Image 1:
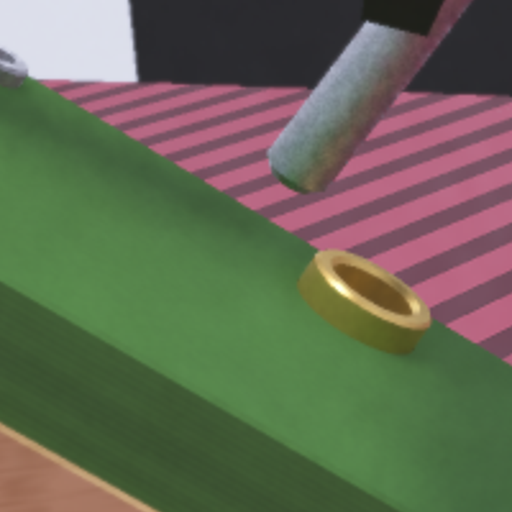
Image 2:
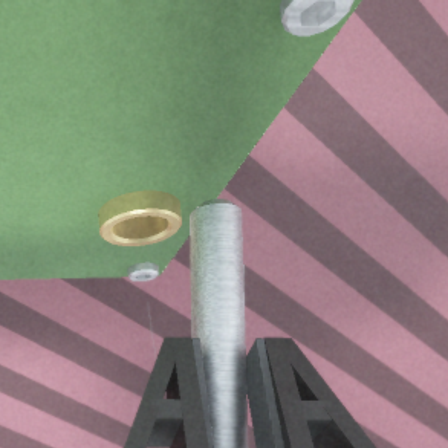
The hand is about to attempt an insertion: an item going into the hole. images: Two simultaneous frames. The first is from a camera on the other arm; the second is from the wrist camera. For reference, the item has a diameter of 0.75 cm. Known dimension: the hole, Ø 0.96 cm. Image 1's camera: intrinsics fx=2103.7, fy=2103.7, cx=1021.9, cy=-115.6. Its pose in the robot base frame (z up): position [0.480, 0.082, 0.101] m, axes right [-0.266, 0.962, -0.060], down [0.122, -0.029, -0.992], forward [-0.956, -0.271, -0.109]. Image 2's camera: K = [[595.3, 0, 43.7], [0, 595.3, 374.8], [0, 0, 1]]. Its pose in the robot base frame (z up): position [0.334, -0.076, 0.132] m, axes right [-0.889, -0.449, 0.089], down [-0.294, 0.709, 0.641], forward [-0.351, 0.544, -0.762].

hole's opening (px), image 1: [375, 286]
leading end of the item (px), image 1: [290, 179]
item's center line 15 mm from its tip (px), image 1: [373, 70]
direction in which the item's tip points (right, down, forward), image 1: [-0.61, 0.79, 0.05]
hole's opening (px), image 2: [140, 230]
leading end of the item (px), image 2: [215, 206]
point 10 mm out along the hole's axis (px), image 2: [145, 285]
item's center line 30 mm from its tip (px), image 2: [219, 405]
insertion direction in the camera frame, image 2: [-0.05, -0.98, 0.20]
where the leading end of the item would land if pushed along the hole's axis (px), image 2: [213, 190]
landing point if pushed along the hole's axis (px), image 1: [276, 199]
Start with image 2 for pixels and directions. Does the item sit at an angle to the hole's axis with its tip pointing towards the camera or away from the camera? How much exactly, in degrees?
towards, 1.2 deg
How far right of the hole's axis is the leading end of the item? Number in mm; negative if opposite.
12
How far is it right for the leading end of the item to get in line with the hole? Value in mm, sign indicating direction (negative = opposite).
-12
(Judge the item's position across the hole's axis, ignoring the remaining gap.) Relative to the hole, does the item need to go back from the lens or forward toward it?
Back from the lens, 10 mm.
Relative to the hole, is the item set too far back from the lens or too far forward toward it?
Too far forward toward the lens, 10 mm.
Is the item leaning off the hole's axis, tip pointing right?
yes
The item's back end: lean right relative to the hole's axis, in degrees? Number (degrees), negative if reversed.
-4.9
